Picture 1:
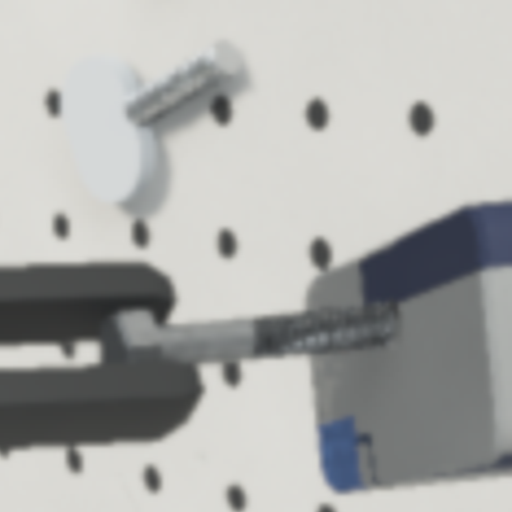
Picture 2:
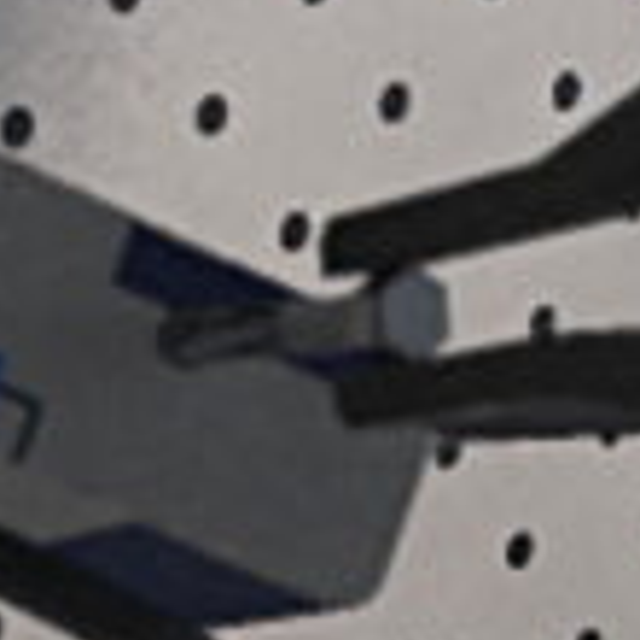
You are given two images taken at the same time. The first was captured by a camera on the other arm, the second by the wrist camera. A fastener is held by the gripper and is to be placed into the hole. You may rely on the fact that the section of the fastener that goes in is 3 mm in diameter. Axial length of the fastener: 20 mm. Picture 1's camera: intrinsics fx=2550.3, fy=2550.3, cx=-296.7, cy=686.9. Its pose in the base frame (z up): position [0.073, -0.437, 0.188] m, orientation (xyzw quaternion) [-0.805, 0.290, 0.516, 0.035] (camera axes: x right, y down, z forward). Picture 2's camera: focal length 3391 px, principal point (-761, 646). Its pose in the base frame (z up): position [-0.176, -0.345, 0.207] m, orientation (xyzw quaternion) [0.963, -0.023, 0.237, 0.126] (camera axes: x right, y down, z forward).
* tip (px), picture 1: (385, 325)
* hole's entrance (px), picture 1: (392, 324)
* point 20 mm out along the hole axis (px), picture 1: (99, 353)
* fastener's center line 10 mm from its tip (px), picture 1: (249, 338)
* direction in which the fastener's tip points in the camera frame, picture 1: [0.96, -0.12, 0.25]
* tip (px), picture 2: (187, 339)
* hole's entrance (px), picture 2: (184, 340)
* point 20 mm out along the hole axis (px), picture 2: (356, 279)
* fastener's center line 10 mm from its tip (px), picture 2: (296, 327)
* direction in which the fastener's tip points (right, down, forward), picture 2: [-0.32, -0.02, 0.95]
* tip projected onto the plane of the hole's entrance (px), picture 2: (183, 340)
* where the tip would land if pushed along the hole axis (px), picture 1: (392, 324)
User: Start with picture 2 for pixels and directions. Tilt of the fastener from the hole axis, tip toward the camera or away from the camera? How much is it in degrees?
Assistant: 7 degrees toward
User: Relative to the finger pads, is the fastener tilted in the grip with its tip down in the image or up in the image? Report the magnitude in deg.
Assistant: 4 degrees up
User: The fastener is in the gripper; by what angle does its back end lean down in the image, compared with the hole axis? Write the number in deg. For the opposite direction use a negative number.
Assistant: +8
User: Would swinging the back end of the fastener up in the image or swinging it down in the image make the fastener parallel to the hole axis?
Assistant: up
